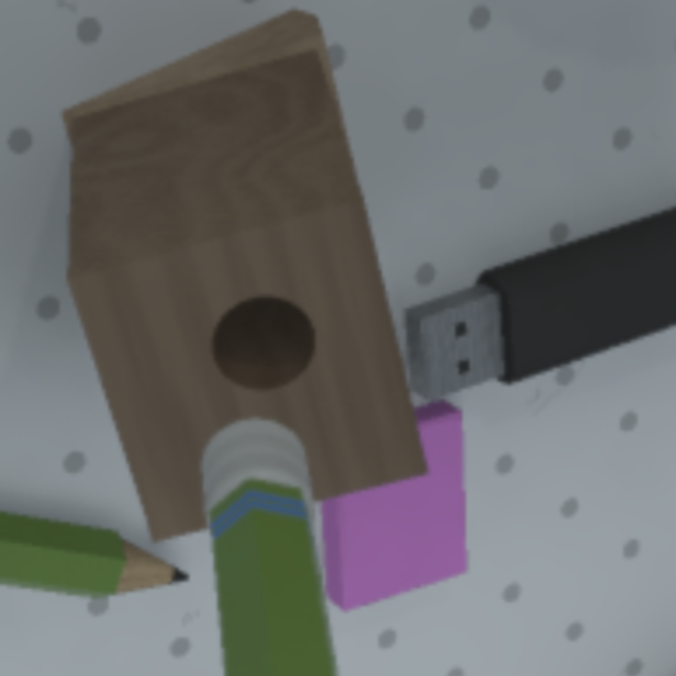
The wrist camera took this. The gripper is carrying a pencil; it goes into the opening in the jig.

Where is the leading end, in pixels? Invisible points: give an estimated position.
(253, 458)

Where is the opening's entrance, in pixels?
(263, 343)

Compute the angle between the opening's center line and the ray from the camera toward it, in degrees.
26

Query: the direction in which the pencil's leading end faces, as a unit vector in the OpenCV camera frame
[0.00, -0.54, 0.84]

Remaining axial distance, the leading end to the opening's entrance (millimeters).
17.1 mm

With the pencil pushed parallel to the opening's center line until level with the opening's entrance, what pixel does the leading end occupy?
(241, 374)

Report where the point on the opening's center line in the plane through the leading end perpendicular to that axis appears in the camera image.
(277, 426)

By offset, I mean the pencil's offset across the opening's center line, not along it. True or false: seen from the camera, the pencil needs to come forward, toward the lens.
True

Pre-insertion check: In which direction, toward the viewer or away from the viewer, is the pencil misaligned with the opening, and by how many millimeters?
Away from the viewer, 2.9 mm

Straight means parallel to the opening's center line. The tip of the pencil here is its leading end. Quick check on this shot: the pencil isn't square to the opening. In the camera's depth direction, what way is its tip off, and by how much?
Toward the camera, 2°

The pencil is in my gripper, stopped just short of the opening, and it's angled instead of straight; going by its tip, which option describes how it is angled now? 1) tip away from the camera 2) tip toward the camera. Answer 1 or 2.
2
